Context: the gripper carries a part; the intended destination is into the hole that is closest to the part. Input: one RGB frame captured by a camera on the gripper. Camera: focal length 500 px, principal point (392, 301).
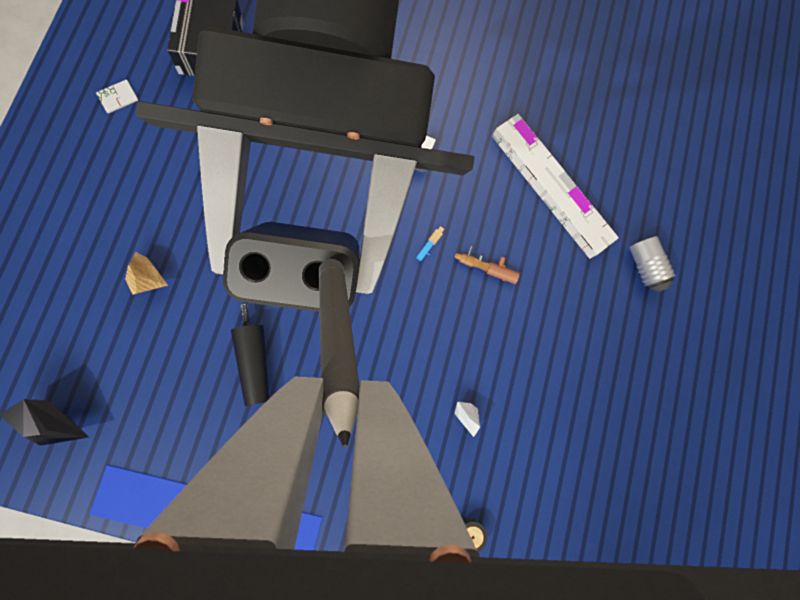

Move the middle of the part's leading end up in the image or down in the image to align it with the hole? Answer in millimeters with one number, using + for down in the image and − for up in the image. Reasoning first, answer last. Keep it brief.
Leading end at (331, 269), hole at (317, 275)
Gap along the axis ≈ 2.6 mm
Pushed straight in, it lands at (331, 268)
Its miss has a component of 7.2 px up in the image
Scale that way ≈ 2.53 px/mm
Offset = 7.2 / 2.53 = 2.8 mm
Final answer: 2.8
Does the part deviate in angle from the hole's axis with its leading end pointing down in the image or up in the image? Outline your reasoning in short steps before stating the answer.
Leading end at (331, 269)
50 mm back along its center line: (336, 336)
If it were straight, that would be at (321, 299)
The difference has a component of 38.2 px down in the image
At about 3.31 px/mm, that's 38.2 / 3.31 = 11.5 mm
Its tail end leans asin(11.5 / 50) = 13° that way, so its leading end points up in the image
Final answer: up
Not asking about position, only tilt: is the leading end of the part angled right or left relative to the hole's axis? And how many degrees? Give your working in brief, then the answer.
Leading end at (331, 269)
50 mm back along its center line: (336, 336)
If it were straight, that would be at (321, 299)
The difference has a component of 13.7 px right
At about 3.45 px/mm, that's 13.7 / 3.45 = 4.0 mm
Its tail end leans asin(4.0 / 50) = 5° that way, so its leading end points left
Final answer: left, 5°
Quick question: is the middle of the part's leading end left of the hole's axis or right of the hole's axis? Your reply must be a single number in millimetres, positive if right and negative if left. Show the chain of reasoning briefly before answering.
Leading end at (331, 269), hole at (317, 275)
Gap along the axis ≈ 2.6 mm
Pushed straight in, it lands at (331, 268)
Its miss has a component of 14.6 px right
Scale that way ≈ 2.58 px/mm
Offset = 14.6 / 2.58 = 5.7 mm
Final answer: 5.7
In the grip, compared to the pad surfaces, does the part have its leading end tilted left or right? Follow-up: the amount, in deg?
left, 7°
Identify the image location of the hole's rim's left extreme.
(303, 276)
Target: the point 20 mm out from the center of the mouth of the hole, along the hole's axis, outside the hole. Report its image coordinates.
(312, 286)
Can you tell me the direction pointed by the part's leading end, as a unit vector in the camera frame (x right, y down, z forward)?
[-0.14, -0.45, 0.88]
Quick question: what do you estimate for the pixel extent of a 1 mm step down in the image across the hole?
2.5
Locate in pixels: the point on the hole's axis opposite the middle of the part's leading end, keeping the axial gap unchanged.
(316, 277)
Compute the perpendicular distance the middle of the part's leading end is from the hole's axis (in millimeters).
6.3 mm
